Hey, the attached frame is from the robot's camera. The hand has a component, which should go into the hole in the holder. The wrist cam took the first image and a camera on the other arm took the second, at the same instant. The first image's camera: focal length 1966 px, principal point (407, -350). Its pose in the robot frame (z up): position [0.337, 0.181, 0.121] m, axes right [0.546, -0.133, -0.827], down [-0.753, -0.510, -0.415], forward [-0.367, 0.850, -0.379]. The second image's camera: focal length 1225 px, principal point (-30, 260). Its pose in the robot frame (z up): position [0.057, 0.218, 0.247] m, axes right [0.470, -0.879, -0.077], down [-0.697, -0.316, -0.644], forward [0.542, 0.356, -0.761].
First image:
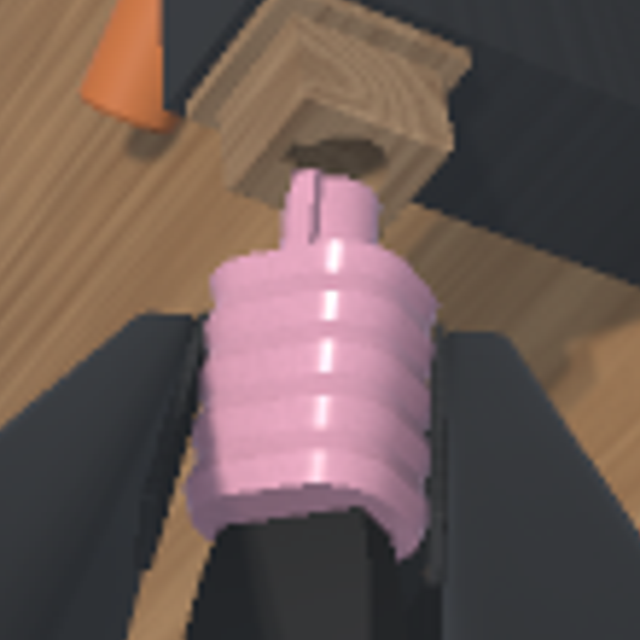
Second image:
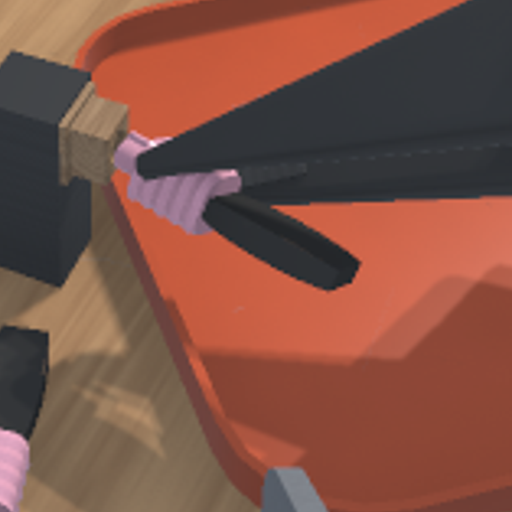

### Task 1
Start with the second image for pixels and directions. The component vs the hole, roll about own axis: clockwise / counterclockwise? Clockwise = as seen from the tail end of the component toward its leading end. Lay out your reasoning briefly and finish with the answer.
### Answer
Across its leading end, its midline runs from (117, 169) to (130, 134)
Matched to the hole, that would run from (124, 166) to (123, 137)
So it's rolled about 32° clockwise
Answer: clockwise
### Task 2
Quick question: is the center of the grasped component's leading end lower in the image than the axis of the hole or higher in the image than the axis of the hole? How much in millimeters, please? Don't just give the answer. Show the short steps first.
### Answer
Leading end at (124, 152), hole at (118, 146)
Gap along the axis ≈ 2.0 mm
Pushed straight in, it lands at (116, 149)
Its miss has a component of 4.0 px down in the image
Scale that way ≈ 4.4 px/mm
Offset = 4.0 / 4.4 = 0.9 mm
Answer: 0.9 mm lower
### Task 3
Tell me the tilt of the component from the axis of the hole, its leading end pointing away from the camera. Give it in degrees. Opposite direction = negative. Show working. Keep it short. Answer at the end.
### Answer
If it were straight, the component would be seen about 74° from end-on
It's seen about 62° from end-on
Its tail end leans 74 - 62 = 12° toward the camera, so its leading end points away from the camera
Answer: 12
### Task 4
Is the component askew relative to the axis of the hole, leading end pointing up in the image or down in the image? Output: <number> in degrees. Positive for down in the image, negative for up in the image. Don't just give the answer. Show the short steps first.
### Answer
Leading end at (124, 152)
50 mm back along its center line: (310, 257)
If it were straight, that would be at (340, 218)
The difference has a component of 44.9 px down in the image
At about 4.78 px/mm, that's 44.9 / 4.78 = 9.4 mm
Its tail end leans asin(9.4 / 50) = 11° that way, so its leading end points up in the image
Answer: -11
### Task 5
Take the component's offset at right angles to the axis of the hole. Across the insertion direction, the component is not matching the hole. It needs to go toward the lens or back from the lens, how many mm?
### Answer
Back from the lens, 1.1 mm.
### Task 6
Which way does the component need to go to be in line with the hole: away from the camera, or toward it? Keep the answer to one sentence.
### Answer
It needs to go away from the camera.
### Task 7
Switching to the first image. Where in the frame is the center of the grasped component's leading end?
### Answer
(332, 200)
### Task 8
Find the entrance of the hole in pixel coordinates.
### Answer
(340, 172)
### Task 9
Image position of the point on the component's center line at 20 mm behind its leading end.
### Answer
(312, 443)
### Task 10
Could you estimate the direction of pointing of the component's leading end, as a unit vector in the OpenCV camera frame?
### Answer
[0.05, -0.69, 0.72]
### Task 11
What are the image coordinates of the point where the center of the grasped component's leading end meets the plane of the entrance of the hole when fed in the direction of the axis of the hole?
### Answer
(330, 182)
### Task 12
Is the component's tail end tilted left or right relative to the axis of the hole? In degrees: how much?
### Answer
11 degrees left
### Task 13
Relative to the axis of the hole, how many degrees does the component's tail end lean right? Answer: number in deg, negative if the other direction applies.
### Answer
-11
